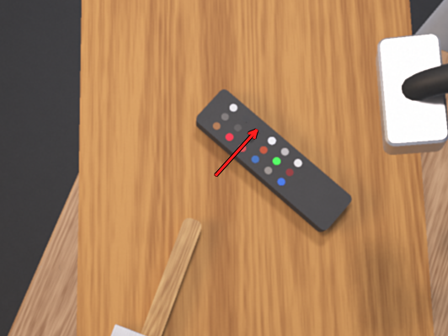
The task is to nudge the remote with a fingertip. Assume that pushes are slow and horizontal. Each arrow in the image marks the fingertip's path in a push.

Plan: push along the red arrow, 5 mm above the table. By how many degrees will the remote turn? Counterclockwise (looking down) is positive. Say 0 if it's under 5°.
-30
